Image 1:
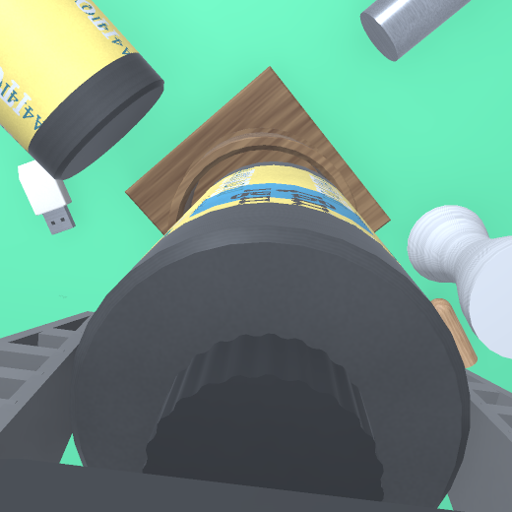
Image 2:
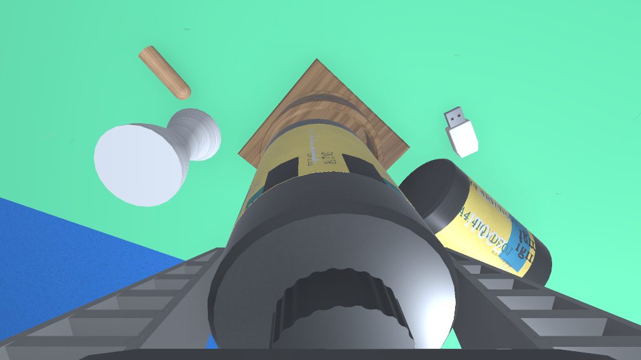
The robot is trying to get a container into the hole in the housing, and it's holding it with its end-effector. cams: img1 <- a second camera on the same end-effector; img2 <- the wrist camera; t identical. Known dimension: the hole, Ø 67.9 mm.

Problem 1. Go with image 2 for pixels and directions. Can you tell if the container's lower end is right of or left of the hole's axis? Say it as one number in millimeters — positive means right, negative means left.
-2.9

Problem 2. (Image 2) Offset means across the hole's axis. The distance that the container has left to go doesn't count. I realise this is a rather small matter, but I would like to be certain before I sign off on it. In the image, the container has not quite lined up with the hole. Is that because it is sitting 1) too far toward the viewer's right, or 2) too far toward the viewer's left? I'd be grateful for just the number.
2
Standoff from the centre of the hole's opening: 18.8 mm
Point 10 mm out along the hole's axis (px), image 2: (321, 169)
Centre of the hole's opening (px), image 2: (321, 164)
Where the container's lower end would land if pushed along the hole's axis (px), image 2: (316, 163)
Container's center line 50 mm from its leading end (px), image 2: (321, 213)
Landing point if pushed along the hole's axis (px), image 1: (270, 235)
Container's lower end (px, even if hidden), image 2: (316, 173)
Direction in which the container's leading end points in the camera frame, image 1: [0.06, -0.22, 0.97]
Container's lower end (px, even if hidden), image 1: (272, 247)
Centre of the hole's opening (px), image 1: (263, 233)
